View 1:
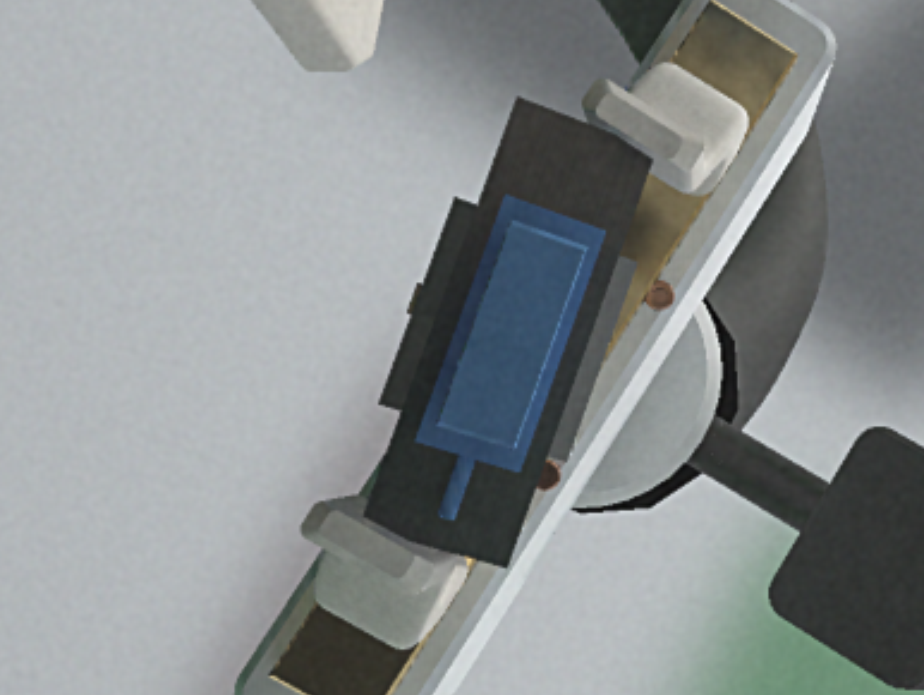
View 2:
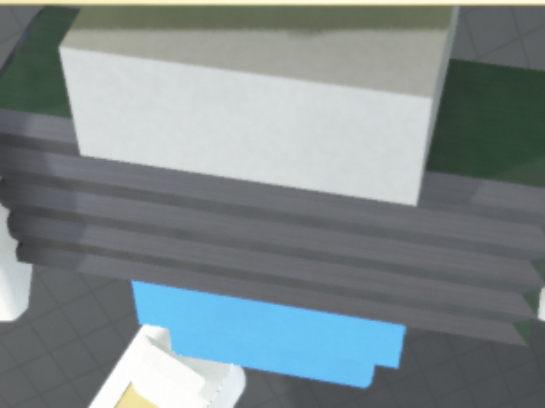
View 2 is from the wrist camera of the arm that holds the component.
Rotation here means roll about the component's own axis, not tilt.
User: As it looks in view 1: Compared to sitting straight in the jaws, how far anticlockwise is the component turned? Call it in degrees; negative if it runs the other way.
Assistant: +13

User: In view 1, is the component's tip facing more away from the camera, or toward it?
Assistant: toward

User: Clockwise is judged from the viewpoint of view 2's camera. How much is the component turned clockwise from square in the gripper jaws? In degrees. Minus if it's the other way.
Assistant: +13

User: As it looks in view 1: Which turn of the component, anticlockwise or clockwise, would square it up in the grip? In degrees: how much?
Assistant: clockwise, 13°

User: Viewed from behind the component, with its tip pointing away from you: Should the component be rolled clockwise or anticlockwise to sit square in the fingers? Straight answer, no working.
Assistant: anticlockwise
